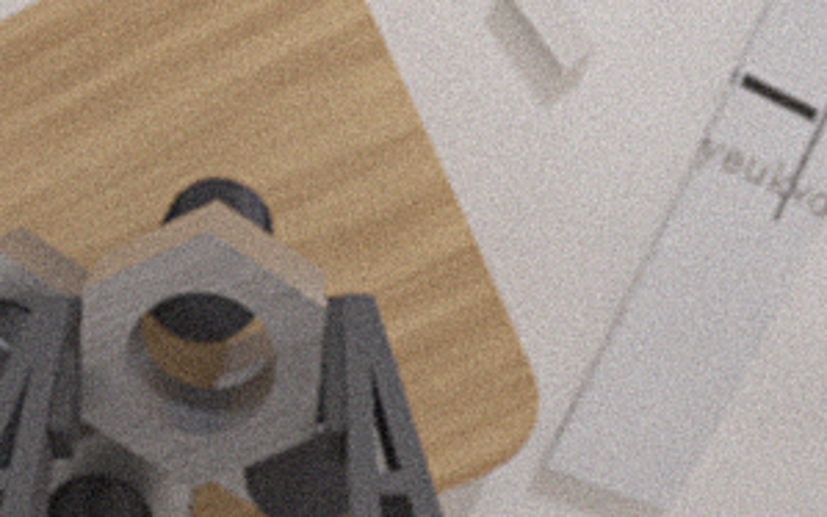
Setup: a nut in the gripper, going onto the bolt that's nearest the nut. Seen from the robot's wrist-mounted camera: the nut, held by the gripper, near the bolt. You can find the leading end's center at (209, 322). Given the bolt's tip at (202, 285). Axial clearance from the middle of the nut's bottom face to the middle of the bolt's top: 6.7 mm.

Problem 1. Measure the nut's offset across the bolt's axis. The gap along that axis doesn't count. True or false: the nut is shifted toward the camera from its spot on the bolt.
False
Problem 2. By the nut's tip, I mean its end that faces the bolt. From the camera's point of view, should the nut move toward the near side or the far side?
Toward the near side.
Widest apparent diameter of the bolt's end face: 119 px
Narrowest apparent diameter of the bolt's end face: 113 px
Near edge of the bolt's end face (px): (216, 229)
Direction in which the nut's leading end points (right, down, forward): [0.01, -0.32, 0.95]
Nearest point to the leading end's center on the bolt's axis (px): (197, 302)
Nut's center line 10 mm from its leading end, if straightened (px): (202, 352)
